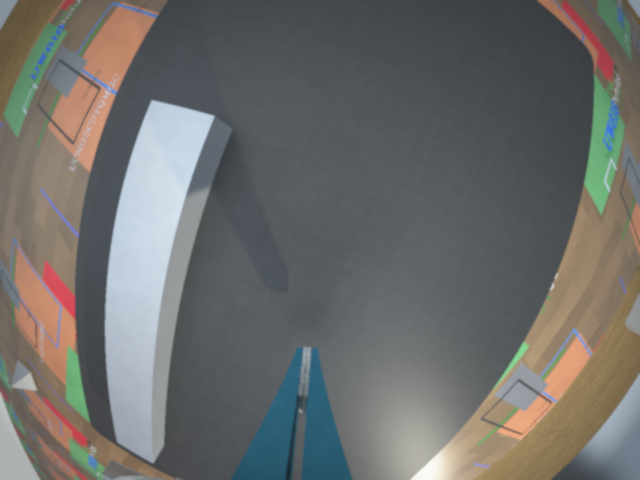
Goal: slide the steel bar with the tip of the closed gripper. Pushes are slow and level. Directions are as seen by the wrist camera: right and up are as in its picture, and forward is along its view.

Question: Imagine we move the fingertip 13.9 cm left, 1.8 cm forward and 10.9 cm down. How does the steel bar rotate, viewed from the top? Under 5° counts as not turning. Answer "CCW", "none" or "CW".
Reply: CW
